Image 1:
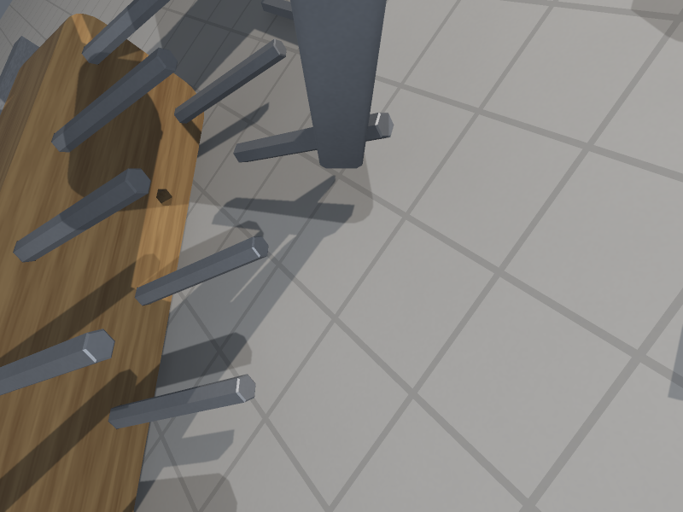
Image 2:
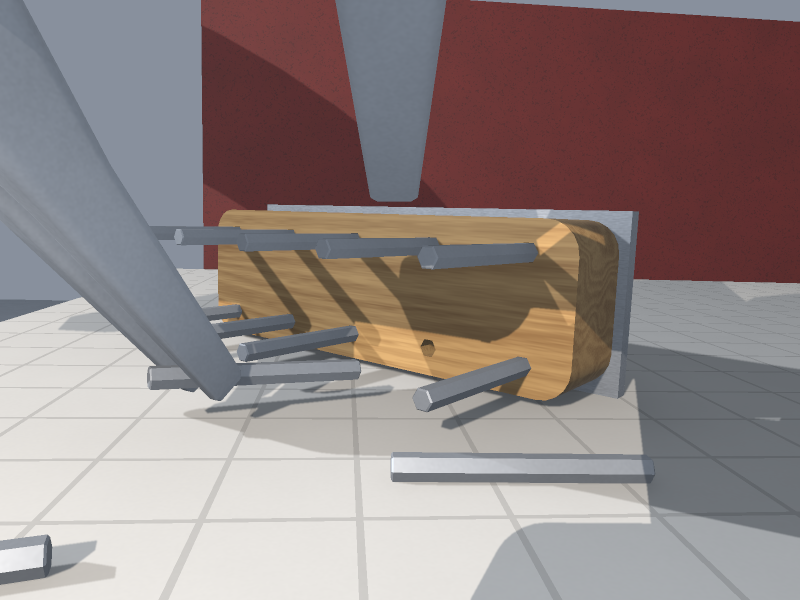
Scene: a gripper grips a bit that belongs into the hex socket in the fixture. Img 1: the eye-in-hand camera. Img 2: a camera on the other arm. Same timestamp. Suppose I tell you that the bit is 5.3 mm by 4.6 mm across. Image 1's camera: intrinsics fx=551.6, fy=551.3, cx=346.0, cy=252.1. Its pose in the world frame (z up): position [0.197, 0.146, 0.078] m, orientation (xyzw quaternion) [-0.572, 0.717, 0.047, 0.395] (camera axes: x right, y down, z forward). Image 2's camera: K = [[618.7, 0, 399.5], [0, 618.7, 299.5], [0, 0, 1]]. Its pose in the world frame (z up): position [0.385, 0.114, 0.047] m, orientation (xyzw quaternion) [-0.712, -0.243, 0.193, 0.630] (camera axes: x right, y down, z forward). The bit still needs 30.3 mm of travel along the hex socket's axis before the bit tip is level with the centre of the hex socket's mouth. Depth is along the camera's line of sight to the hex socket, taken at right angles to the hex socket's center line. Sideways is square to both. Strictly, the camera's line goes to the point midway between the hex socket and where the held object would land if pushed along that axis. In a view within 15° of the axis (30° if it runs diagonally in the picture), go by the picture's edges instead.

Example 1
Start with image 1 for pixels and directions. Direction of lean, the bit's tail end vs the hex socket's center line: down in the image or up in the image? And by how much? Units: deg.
10° down

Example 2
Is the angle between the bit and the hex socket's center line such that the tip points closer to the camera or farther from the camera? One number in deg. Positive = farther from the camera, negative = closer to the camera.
19

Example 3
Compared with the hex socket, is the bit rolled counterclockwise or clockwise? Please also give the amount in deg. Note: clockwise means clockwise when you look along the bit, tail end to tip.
1° counterclockwise

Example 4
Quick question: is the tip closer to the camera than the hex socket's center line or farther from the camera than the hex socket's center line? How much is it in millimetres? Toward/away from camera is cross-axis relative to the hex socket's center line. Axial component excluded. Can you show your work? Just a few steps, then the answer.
Image 1: tip at [241, 153], hex socket at [164, 197]
Image 2: tip at [357, 369], hex socket at [427, 348]
Let g be the gap along the axis, d the offset away from image 1's camera, and s the offset downward in image 1
s ≈ 0.0 mm
In image 1 it looks 21.5 mm out along the axis: 0.68 g + 0.74 d = 21.5
In image 2 it looks 18.1 mm out along the axis: 0.62 g - 0.42 d + 0.66 s = 18.1
Solving: g = 30.1 mm, d = 1.4 mm
Final answer: 1.4 mm farther
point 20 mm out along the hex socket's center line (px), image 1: [211, 170]
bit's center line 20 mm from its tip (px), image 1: [291, 143]
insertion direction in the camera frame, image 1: [-0.78, 0.29, 0.55]
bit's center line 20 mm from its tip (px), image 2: [279, 372]
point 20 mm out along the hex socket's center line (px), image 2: [381, 359]
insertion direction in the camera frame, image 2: [0.64, -0.08, 0.77]
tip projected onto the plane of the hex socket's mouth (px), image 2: [430, 351]
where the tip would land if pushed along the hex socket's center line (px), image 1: [167, 195]

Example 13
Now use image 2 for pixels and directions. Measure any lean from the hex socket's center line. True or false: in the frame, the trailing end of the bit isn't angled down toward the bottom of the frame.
True
